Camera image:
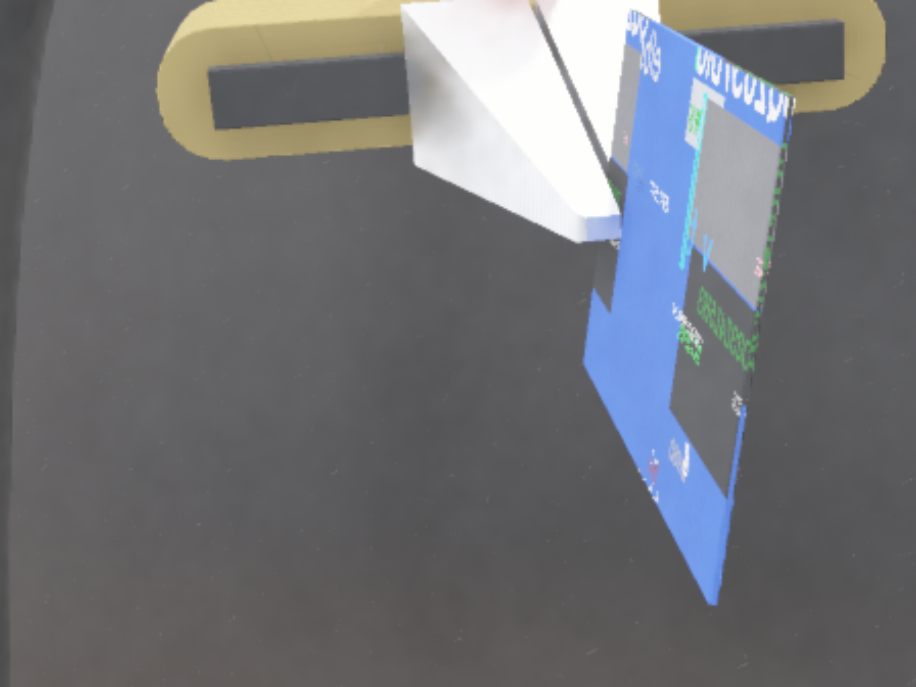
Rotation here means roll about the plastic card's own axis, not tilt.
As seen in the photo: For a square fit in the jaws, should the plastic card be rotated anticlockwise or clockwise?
anticlockwise
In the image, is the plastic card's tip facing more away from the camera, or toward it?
toward
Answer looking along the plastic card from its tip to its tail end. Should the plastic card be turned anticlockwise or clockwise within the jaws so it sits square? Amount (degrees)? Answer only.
11 deg anticlockwise
